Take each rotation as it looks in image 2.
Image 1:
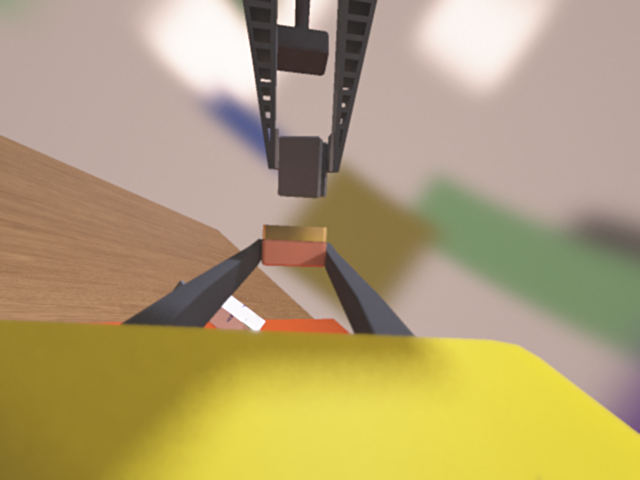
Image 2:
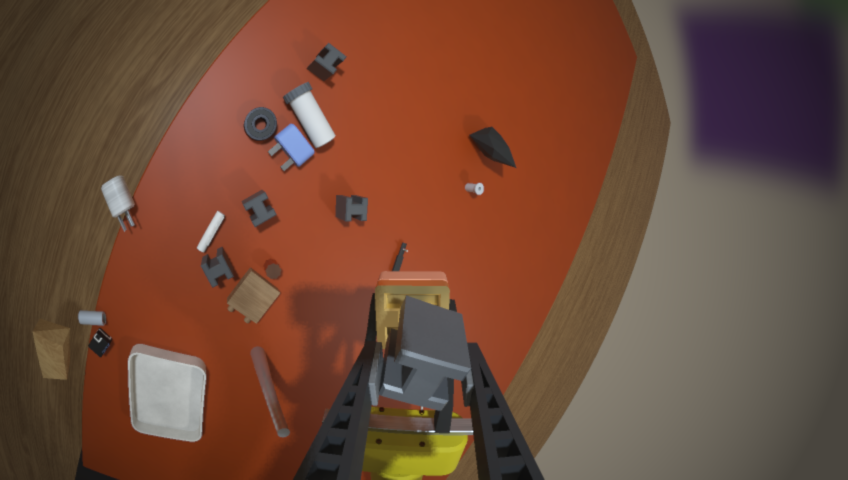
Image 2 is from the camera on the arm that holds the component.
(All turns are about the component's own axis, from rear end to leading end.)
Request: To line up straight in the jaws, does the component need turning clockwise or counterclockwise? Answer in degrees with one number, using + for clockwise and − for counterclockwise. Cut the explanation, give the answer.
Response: -21

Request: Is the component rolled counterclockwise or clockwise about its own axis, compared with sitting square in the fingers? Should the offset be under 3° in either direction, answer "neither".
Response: clockwise
